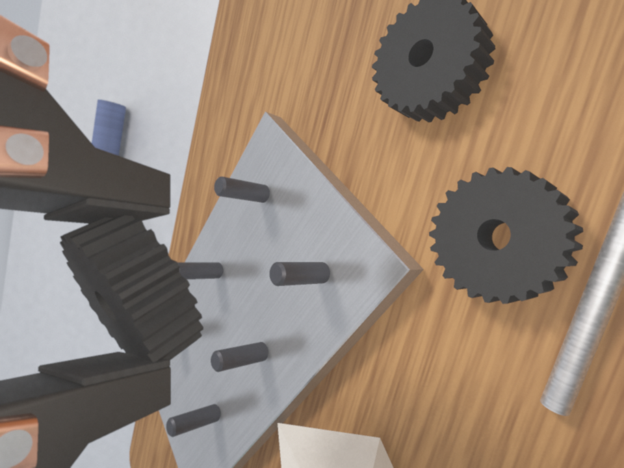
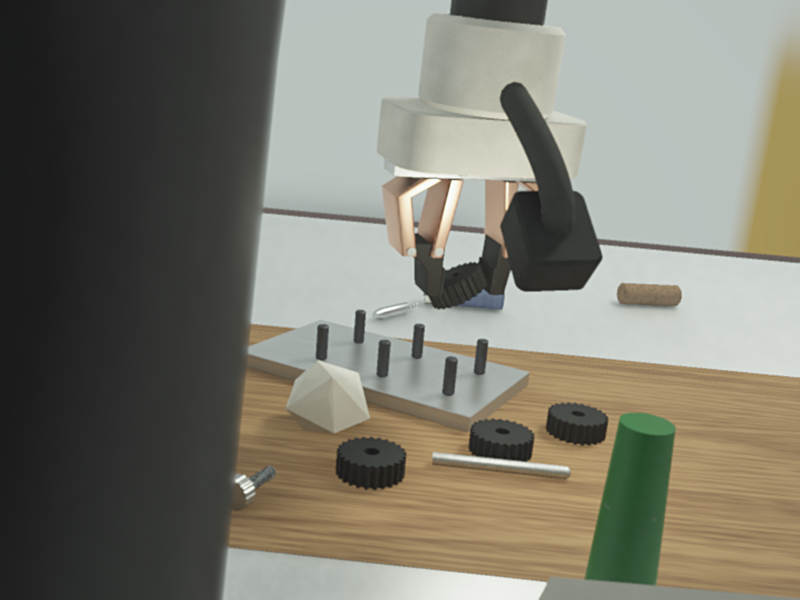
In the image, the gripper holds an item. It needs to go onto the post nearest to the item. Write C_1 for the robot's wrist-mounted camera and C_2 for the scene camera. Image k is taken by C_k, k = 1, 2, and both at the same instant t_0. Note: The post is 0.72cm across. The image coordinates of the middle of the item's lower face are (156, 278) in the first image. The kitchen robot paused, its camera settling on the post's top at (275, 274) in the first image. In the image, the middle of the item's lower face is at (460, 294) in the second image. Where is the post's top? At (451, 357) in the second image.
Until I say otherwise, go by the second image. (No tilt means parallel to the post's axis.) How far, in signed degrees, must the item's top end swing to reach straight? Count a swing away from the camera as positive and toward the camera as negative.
+6.7°

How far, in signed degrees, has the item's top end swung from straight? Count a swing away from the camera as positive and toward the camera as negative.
-6.7°

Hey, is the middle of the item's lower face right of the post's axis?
Yes

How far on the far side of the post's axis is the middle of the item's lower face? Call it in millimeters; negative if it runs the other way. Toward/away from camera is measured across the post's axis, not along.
-2.8

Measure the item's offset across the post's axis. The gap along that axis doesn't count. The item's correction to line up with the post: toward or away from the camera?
Away

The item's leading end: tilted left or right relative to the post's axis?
Right

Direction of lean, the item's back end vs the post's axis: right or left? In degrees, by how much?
Left, 29.3°
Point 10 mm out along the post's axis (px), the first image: (248, 274)
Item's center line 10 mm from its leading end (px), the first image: (112, 303)
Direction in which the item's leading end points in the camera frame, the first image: [0.65, -0.45, 0.62]
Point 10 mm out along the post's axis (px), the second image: (453, 340)
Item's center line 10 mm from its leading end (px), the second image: (452, 278)
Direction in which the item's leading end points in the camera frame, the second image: [0.42, 0.86, 0.29]
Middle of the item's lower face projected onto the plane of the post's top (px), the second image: (453, 359)
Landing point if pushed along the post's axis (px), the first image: (282, 274)

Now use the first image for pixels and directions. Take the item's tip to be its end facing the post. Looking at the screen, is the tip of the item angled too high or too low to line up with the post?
Too high

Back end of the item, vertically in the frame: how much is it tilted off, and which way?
29.3°, down
